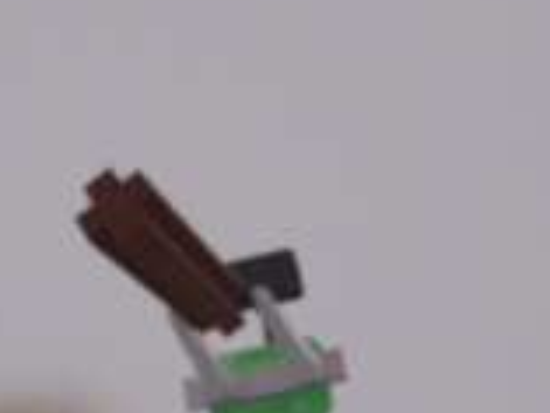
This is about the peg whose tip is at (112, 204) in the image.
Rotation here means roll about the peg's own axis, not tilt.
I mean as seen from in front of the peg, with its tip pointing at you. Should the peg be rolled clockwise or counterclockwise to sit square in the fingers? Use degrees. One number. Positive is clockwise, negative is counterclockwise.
+24
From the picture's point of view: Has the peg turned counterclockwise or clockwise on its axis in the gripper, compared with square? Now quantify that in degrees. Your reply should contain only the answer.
Counterclockwise, 24°
